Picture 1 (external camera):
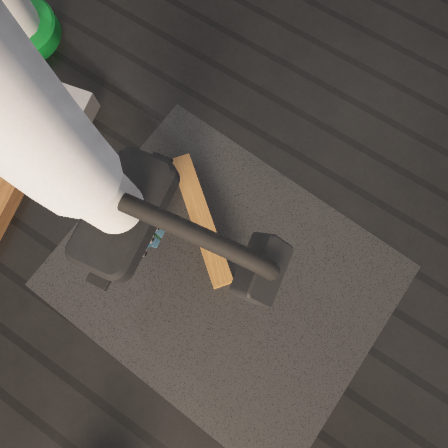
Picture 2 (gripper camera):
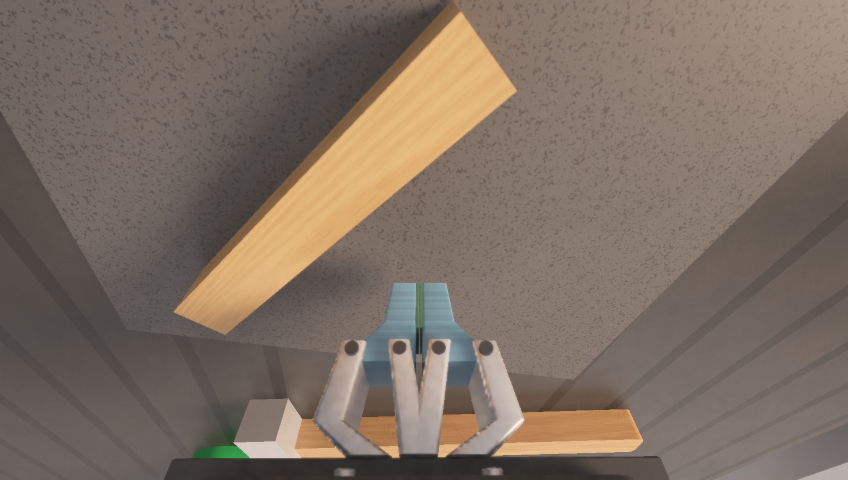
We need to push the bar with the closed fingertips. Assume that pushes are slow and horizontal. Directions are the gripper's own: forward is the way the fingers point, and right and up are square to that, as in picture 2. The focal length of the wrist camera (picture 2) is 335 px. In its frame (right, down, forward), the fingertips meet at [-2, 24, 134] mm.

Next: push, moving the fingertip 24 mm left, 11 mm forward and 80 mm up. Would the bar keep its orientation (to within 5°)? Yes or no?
No

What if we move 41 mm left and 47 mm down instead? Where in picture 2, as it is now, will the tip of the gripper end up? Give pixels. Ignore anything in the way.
[336, 349]

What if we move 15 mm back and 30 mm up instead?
[419, 289]

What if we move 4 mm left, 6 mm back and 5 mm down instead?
[409, 317]

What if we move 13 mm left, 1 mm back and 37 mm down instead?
[391, 341]
